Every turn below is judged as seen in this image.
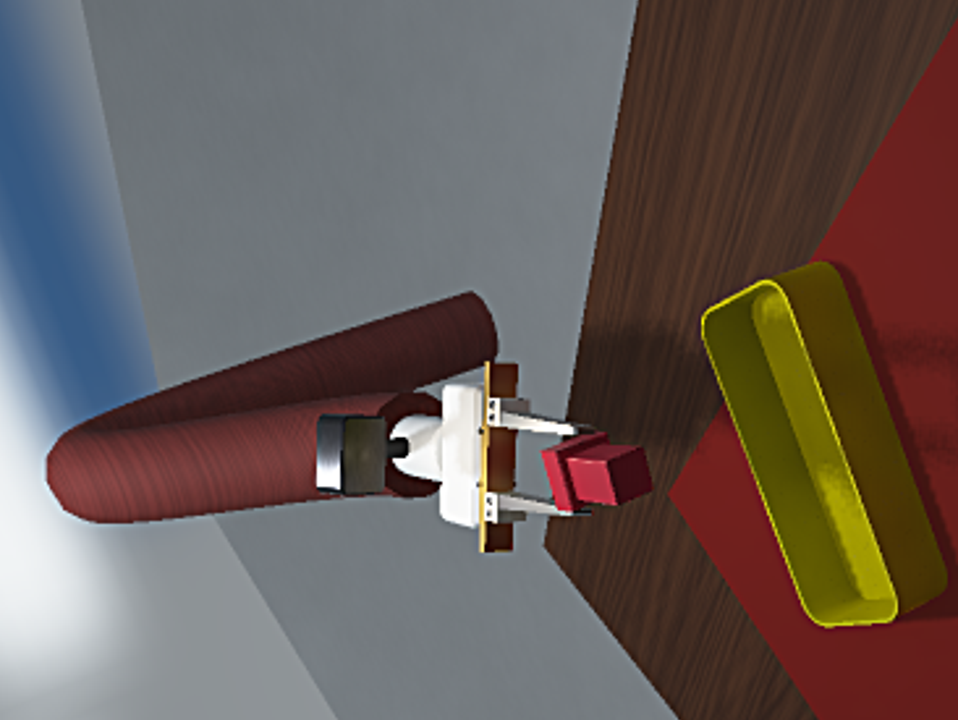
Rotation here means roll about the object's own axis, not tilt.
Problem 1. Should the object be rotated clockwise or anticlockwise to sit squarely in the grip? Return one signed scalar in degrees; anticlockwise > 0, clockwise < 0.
-19

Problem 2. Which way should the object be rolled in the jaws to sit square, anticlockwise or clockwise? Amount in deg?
19 deg clockwise
